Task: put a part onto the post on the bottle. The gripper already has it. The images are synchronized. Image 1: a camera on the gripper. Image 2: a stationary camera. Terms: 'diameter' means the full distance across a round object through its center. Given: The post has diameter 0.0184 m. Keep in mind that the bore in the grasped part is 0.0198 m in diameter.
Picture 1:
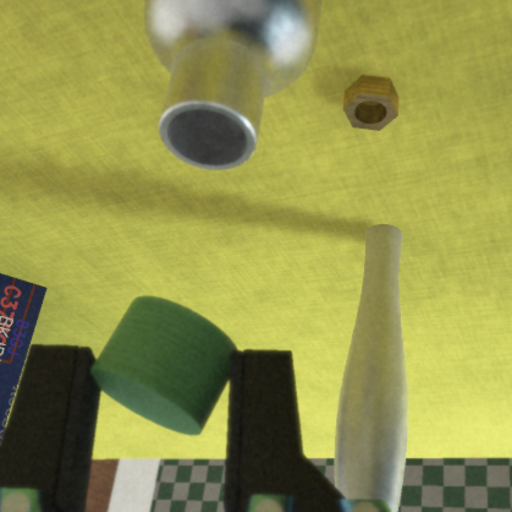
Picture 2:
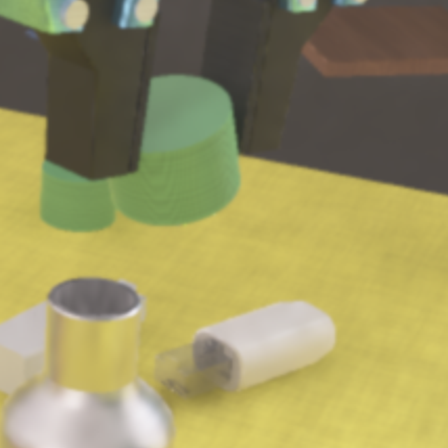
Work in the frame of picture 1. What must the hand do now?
Swing the part's tail end 17.2 degrees right and 5.0 degrees toward the camera, pivoting on its leading end. Move the part 3.3 mm left and 19.3 mm toward the camera. Then slide it straight on.
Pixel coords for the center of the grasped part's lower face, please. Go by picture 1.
(186, 331)
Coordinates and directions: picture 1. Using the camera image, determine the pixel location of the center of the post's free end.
(207, 138)
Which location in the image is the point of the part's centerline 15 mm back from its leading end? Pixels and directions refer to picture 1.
(148, 398)
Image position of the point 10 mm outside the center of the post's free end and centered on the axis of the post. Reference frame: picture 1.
(198, 181)
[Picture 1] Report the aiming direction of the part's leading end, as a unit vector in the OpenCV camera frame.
[0.43, -0.82, 0.38]
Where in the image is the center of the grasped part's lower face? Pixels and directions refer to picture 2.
(175, 187)
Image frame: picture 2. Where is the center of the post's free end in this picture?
(94, 297)
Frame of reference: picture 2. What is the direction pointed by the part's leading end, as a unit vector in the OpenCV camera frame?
[0.20, 0.80, 0.57]
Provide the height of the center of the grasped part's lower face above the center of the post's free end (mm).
30.3 mm
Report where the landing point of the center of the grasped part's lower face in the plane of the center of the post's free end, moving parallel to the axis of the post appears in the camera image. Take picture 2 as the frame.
(163, 337)
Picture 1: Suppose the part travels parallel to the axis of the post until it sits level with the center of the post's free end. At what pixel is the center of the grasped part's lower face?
(211, 202)
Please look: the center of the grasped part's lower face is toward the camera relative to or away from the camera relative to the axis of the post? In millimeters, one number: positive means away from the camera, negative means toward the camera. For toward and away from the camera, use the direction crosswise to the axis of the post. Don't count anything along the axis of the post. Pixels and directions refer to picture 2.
-14.0
